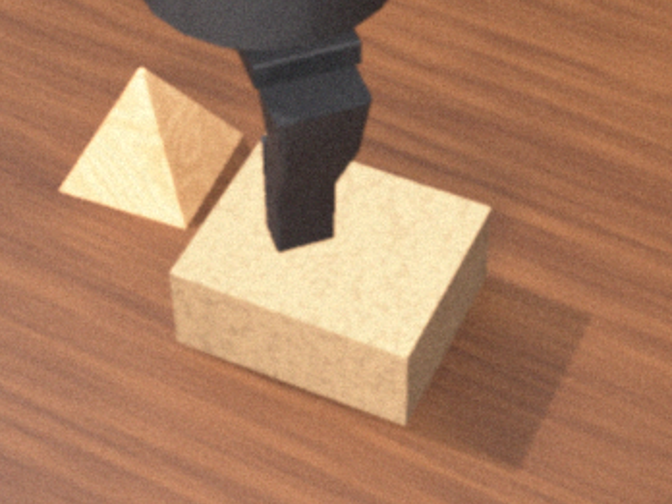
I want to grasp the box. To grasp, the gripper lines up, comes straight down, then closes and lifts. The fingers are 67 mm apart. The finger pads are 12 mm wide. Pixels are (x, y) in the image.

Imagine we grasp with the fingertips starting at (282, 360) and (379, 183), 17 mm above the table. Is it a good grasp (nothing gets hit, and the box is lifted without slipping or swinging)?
Yes.
